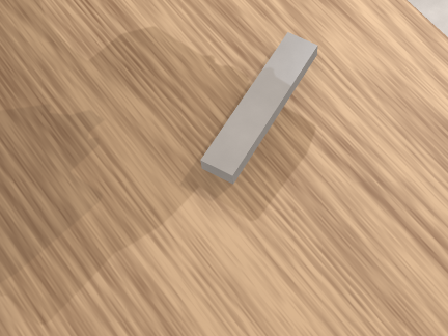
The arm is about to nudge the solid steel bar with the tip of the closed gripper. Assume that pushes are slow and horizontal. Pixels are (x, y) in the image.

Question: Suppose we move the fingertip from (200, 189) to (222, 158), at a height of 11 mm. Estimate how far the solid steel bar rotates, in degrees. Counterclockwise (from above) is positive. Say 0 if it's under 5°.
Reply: 0
